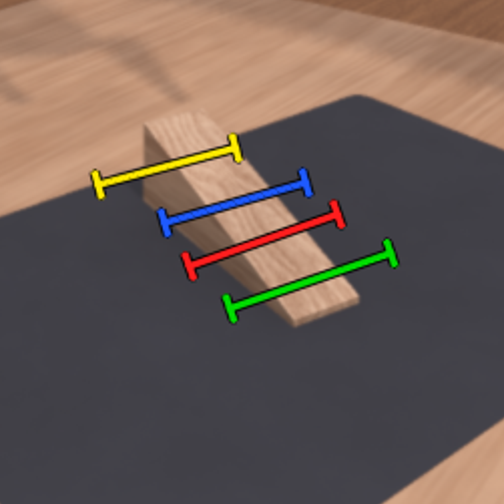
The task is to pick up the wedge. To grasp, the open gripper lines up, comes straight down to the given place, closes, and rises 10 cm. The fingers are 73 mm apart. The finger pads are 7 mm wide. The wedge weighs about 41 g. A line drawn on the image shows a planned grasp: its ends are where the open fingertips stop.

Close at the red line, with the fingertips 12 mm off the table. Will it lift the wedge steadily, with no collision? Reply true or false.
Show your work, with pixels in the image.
Open fingertips: [189, 266] and [337, 214]
Way in: clear.
The fingers overlap it by 4 mm from their tips.
Width at the pads: 29 mm
Once gripped, the pads press on it head-on.
Weight: about 41 g
Center of mass: [221, 203], 32 mm horizontally from the middle of where it's gripped
The pads can hold that.
Answer: true
